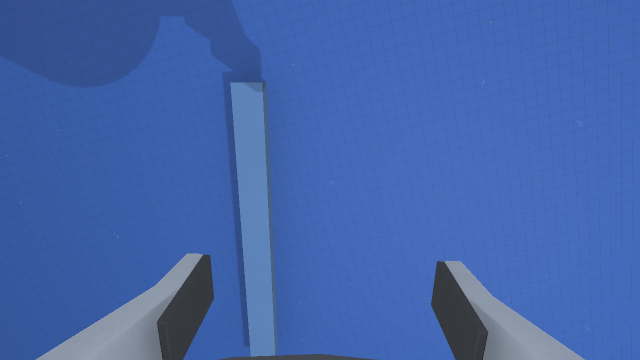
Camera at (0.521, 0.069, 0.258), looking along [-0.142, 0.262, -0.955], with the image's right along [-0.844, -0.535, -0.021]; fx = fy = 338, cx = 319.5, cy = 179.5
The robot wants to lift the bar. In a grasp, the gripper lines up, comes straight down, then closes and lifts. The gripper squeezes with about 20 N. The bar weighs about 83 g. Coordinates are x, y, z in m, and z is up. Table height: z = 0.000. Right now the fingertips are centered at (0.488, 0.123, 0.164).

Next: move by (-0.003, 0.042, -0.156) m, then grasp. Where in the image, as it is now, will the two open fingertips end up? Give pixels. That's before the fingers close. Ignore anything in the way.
(255, 204) and (344, 206)

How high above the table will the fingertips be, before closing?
0.007 m

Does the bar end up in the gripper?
No
